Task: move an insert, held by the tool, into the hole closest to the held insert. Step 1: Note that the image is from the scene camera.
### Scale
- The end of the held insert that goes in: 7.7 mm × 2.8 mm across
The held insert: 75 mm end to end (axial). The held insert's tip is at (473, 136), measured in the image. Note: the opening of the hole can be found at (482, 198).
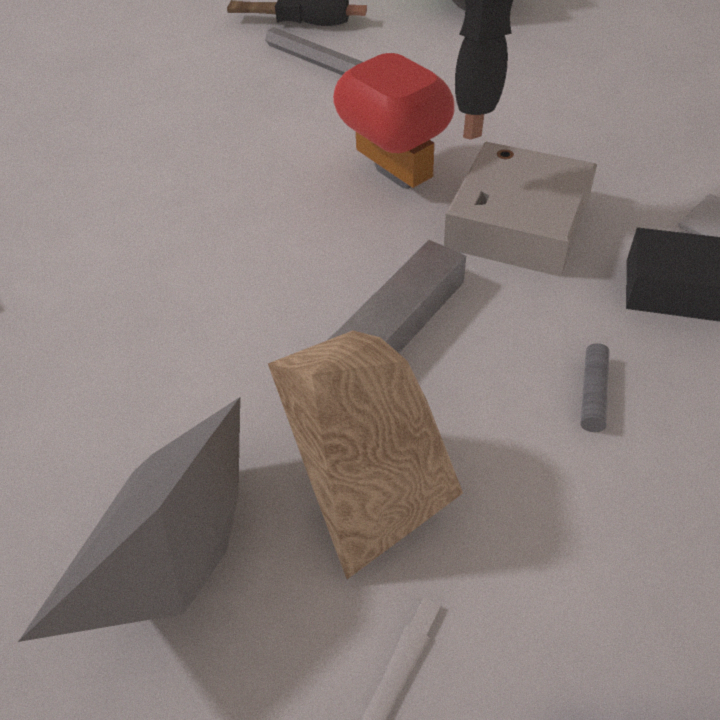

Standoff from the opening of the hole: 20.1 mm
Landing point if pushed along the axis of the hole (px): (469, 183)
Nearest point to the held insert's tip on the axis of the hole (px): (487, 151)

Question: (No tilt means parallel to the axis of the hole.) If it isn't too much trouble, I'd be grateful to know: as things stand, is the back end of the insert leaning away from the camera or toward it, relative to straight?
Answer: Away
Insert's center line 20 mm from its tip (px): (480, 79)

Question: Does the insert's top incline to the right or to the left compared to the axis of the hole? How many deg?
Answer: Right, 1.5°

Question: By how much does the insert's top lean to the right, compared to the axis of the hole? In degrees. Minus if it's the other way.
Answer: 1.5
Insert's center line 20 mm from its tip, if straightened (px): (478, 83)

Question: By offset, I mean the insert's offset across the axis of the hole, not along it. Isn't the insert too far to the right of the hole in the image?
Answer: No

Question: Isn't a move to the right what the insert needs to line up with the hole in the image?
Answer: Yes

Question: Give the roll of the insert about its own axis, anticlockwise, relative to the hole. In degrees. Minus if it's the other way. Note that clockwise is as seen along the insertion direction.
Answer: -30.1

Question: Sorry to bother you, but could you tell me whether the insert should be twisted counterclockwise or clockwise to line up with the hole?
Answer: Counterclockwise

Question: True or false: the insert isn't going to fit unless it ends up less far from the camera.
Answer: True
